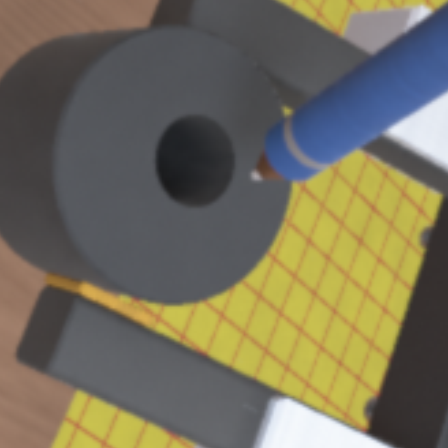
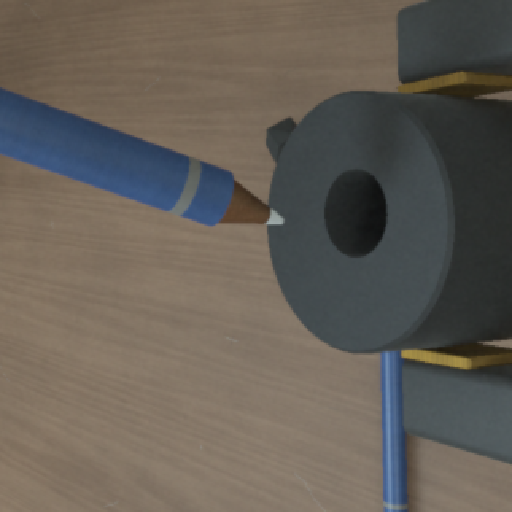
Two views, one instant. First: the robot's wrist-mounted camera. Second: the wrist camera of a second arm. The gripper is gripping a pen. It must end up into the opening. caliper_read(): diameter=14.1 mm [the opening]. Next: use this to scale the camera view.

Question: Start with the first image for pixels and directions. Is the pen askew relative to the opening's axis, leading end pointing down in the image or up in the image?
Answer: Down

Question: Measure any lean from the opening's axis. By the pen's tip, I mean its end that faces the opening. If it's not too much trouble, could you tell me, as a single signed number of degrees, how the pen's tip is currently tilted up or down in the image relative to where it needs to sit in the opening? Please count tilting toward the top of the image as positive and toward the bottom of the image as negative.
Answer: -21°
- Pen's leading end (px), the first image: (254, 176)
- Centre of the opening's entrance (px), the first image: (195, 160)
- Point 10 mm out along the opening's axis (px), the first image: (230, 163)
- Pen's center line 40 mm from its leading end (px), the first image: (417, 67)
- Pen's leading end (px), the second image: (282, 221)
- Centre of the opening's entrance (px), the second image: (354, 213)
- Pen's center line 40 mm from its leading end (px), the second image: (30, 131)
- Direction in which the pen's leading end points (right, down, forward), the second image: [0.93, 0.31, 0.21]
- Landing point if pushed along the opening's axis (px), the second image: (361, 219)
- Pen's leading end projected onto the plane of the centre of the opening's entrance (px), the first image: (200, 171)
